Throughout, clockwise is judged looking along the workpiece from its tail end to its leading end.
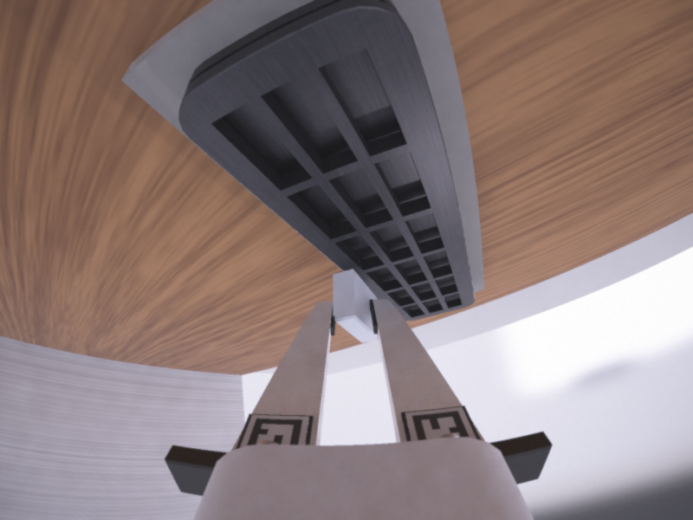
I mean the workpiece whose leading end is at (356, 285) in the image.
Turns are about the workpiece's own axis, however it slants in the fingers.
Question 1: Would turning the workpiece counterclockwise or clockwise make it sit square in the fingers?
Clockwise
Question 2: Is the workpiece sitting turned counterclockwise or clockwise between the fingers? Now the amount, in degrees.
Counterclockwise, 22.4 degrees
